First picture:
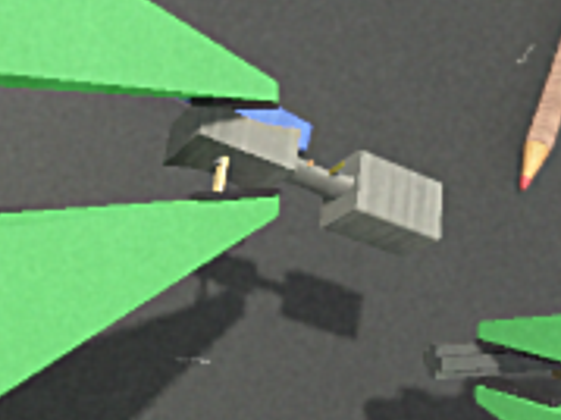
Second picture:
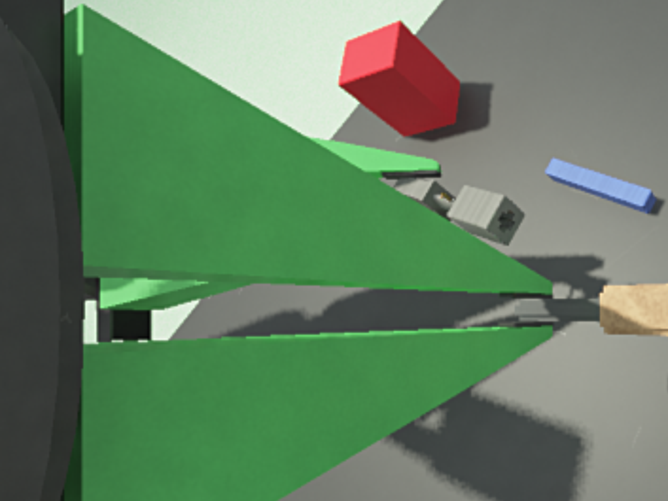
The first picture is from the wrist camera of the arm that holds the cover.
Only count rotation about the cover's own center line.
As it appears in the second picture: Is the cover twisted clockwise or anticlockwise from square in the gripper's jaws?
clockwise

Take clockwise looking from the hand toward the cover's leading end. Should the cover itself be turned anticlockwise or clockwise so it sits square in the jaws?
clockwise

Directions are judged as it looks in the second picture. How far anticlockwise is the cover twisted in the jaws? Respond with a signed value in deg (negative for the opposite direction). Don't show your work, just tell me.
-23

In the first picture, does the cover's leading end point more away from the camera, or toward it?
away
